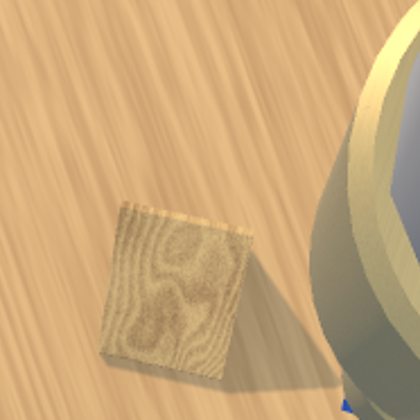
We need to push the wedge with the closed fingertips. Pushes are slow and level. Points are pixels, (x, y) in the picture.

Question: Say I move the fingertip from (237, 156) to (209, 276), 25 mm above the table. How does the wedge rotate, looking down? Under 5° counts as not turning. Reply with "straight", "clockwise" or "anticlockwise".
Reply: clockwise
